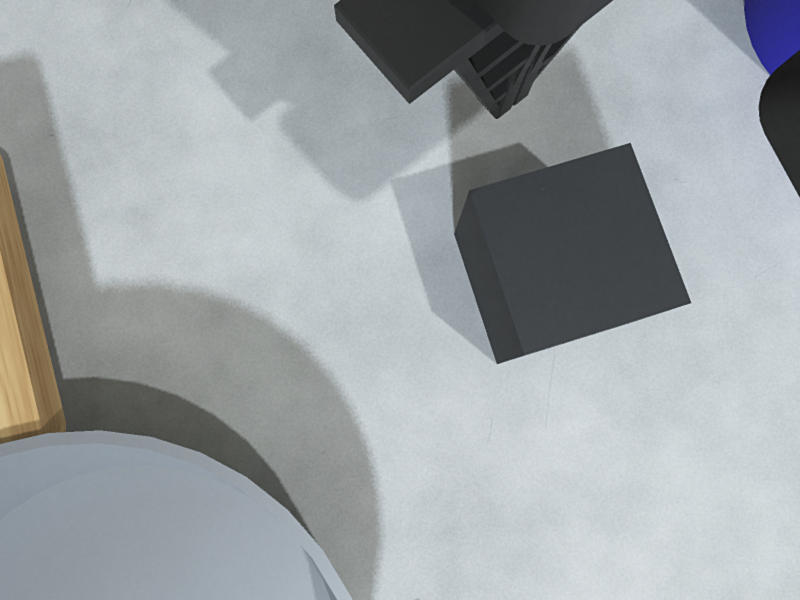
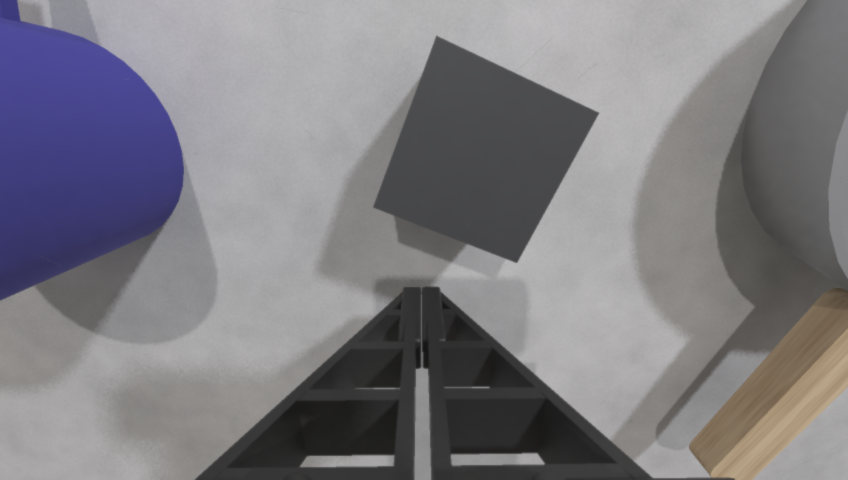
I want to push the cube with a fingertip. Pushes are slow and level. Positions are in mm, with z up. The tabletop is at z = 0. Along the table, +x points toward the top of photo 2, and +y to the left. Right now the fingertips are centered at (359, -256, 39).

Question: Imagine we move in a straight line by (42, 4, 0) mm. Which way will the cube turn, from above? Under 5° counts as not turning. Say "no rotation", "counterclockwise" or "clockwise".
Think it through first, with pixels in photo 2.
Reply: The push goes from (421, 298) to (409, 185).
In photo 2, it goes mostly up.
The center of mass is at (469, 153). Projected to the push's height, it's at (475, 157).
The push's line passes left of the center of mass.
Pushing up, left of the center of mass, turns it clockwise.
Answer: clockwise

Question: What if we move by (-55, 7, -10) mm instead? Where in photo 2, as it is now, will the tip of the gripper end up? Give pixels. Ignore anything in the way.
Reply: (406, 394)

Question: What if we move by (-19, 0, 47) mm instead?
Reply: (422, 453)

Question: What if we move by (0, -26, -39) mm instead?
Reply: (476, 257)

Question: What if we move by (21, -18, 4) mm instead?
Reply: (472, 250)
